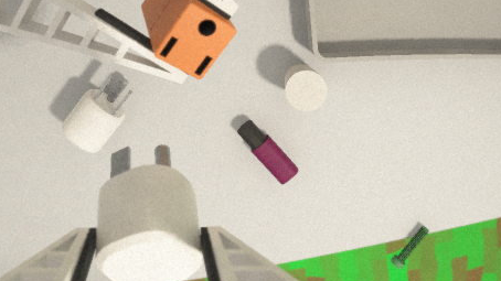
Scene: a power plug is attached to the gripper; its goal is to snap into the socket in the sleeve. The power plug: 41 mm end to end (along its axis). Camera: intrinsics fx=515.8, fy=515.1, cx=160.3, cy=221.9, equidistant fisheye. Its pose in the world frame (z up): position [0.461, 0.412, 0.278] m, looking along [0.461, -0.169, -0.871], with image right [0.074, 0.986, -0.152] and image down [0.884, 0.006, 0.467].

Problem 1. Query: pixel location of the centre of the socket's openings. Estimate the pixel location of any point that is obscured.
x=195, y=43

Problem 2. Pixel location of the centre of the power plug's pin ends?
x=146, y=156

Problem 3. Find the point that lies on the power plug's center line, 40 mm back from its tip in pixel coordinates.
x=149, y=264

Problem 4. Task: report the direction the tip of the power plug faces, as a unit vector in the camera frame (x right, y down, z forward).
[-0.04, -0.80, 0.61]

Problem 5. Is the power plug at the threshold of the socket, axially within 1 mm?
no

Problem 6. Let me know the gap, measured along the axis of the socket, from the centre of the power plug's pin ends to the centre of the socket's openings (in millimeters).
10.5 mm

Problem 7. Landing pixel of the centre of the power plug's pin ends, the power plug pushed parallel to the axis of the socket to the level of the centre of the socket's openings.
x=142, y=137

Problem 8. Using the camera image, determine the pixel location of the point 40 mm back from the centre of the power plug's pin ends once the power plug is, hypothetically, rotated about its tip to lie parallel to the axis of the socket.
x=162, y=249

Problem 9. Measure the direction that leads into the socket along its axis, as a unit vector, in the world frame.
[-0.29, -0.25, -0.92]

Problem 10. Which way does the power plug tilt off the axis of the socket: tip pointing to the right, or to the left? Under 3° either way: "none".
right

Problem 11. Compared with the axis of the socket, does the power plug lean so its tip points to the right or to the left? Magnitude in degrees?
right, 6.9°

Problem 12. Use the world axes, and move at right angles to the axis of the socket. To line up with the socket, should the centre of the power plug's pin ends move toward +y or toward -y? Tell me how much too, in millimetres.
+y, 19.6 mm

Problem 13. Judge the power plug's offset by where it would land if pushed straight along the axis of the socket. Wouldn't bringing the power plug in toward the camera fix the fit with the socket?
Yes

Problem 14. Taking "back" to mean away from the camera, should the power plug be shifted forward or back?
forward

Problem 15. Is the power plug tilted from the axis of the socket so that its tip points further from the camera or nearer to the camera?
nearer

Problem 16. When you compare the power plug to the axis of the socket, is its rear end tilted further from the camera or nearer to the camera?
further

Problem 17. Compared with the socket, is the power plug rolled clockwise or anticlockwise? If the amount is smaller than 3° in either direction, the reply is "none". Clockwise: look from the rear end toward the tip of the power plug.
clockwise

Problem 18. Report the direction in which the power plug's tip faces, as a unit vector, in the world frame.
[-0.43, -0.15, -0.89]

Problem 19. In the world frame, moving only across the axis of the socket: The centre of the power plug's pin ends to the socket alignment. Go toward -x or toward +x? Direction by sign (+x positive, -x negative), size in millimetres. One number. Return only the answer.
-30.9
